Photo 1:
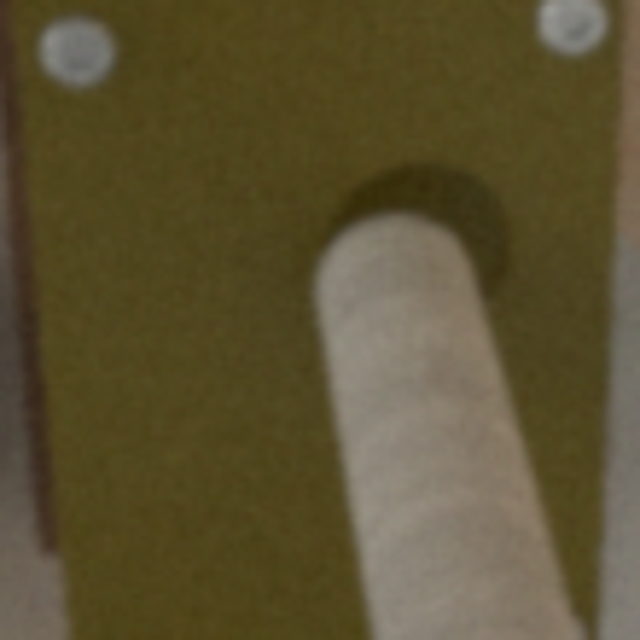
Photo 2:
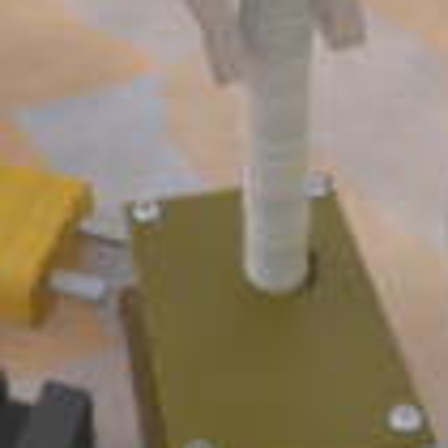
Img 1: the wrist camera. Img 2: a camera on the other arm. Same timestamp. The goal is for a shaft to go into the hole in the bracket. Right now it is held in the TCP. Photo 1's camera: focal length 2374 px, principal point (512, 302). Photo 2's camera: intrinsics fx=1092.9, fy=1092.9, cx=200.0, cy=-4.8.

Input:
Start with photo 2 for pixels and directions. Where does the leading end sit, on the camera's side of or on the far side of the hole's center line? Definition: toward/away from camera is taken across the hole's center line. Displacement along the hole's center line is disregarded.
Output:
camera's side
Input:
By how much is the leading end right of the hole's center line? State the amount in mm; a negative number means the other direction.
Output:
-2.1
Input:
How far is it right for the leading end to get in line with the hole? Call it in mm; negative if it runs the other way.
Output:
2.1
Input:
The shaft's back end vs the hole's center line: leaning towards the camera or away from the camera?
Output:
towards
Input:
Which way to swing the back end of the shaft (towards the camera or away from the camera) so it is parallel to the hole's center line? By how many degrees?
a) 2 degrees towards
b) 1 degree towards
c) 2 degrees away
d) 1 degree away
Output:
c
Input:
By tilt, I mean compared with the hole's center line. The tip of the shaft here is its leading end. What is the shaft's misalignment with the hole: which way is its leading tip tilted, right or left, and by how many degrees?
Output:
Right, 3 degrees
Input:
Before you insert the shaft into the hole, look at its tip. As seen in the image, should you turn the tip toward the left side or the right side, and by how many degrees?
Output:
The left side, 3 degrees
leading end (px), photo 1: (394, 285)
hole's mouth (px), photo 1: (419, 249)
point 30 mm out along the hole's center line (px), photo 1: (479, 399)
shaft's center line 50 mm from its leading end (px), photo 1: (462, 583)
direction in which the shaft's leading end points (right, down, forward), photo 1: [-0.15, -0.48, 0.87]
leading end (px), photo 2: (276, 266)
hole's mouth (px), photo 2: (285, 265)
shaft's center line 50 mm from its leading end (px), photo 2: (276, 120)
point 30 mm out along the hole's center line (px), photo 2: (292, 180)
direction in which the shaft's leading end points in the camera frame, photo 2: [0.04, 0.79, 0.61]
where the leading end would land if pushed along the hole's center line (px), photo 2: (276, 274)
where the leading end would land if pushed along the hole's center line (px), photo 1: (389, 272)
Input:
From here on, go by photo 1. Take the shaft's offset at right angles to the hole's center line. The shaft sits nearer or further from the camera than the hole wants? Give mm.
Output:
Further, 1.2 mm.
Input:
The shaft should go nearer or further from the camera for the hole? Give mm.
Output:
Nearer, 1.2 mm.
